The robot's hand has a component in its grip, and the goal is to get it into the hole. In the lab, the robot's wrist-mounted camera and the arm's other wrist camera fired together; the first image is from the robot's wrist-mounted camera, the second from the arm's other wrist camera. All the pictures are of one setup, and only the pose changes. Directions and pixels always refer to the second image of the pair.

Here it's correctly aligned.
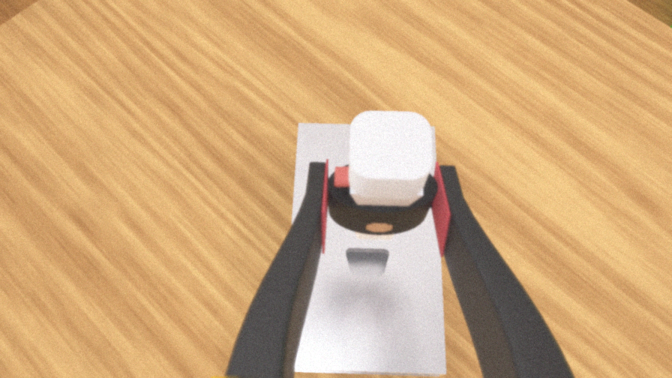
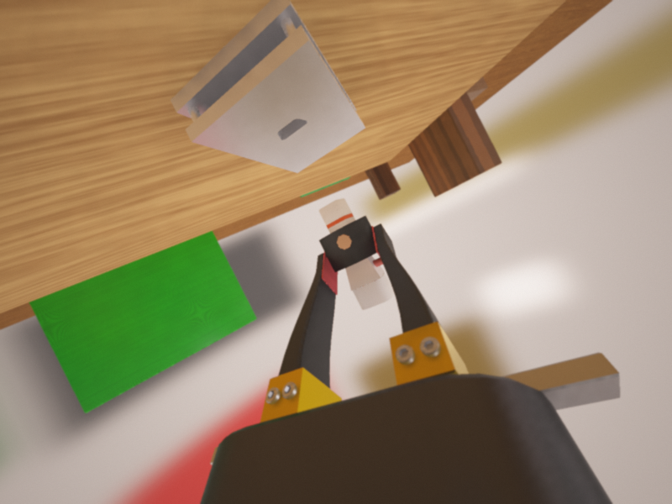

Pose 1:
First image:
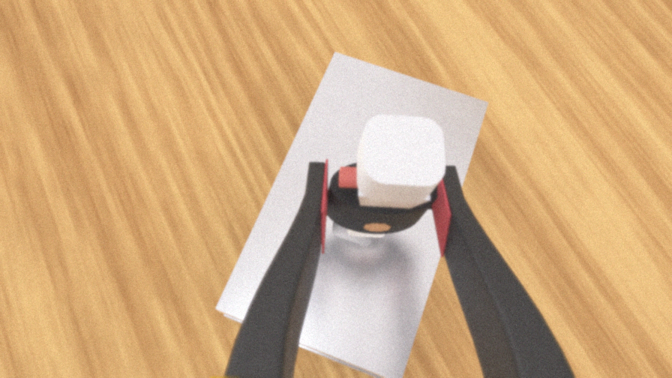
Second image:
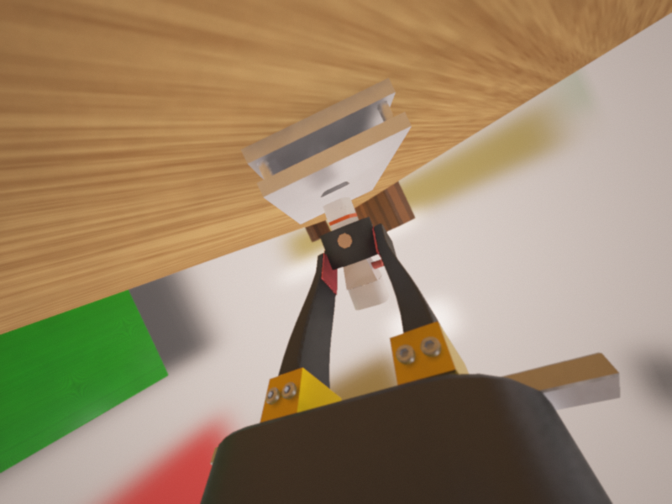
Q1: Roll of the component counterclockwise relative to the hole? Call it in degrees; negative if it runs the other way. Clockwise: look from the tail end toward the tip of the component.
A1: 19
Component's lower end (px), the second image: (334, 202)
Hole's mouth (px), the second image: (335, 188)

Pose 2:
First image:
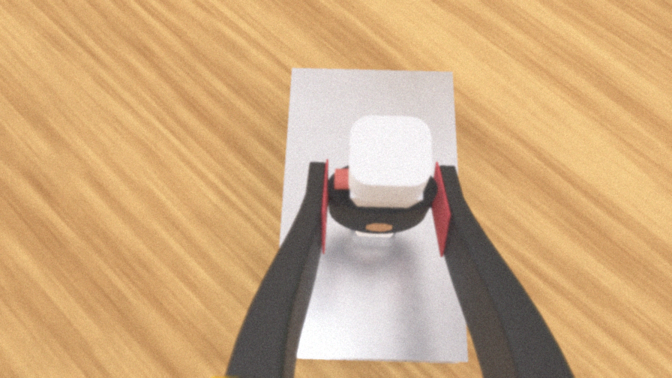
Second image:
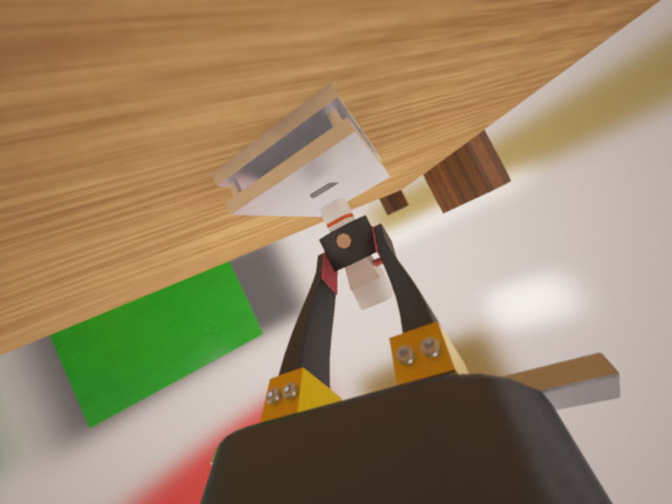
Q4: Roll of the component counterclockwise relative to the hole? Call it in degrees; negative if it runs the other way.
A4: 0
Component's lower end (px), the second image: (330, 204)
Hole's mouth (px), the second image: (322, 189)
